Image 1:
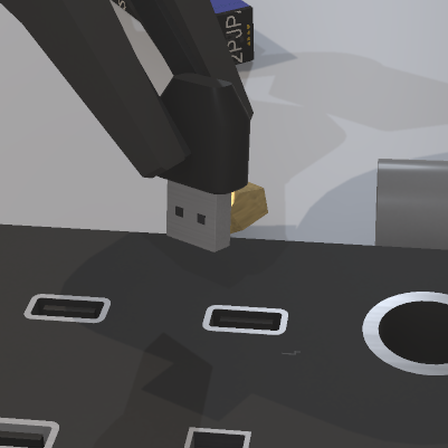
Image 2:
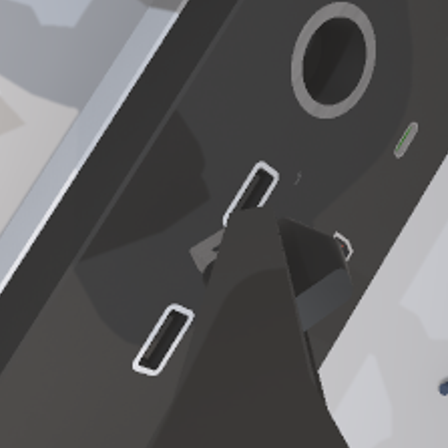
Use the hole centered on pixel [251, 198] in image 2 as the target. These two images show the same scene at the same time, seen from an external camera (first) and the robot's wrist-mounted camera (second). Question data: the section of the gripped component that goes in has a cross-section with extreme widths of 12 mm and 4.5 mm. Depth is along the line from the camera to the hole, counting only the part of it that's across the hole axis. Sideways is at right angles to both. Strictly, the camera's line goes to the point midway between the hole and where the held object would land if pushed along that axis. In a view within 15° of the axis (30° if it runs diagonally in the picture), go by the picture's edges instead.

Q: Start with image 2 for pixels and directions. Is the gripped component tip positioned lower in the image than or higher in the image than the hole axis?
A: lower
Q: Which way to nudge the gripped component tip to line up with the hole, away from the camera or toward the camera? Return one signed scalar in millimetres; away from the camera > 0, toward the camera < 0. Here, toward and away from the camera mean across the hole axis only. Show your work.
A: Image 2: leading end at (221, 242), hole at (251, 198)
Image 1: leading end at (197, 241), hole at (245, 319)
Let g be the gap along the axis, d the offset away from image 2's camera, and s the offset downward in image 2
s ≈ 9.9 mm
In image 2 it looks -0.9 mm out along the axis: 0.68 g + 0.74 d - 0.04 s = -0.9
In image 1 it looks 14.6 mm out along the axis: 0.79 g - 0.6 d + 0.08 s = 14.6
Solving: g = 10.0 mm, d = -9.9 mm
Answer: 9.9
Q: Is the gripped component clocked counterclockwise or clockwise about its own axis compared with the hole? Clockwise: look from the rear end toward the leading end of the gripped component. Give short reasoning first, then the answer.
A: Across its leading end, its midline runs from (193, 259) to (248, 225)
Matched to the hole, that would run from (204, 271) to (238, 213)
So it's rolled about 31° clockwise
Answer: clockwise
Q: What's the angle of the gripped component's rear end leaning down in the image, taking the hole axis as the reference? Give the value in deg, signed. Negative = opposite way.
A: -2
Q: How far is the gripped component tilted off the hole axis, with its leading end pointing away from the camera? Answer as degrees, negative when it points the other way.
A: 12
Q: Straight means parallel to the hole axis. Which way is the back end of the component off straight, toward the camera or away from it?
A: Toward the camera, by 12°.
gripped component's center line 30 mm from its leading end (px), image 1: (202, 83)
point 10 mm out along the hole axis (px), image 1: (244, 274)
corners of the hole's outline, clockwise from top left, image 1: (213, 308), (282, 313), (279, 331), (208, 326)
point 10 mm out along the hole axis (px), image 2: (282, 215)
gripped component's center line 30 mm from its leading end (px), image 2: (316, 299)
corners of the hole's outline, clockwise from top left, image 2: (259, 166), (275, 177), (242, 230), (226, 220)
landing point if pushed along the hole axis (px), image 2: (192, 222)
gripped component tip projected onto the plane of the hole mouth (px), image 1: (199, 285)
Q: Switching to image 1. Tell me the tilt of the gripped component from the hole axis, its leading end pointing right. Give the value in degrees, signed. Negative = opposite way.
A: -4
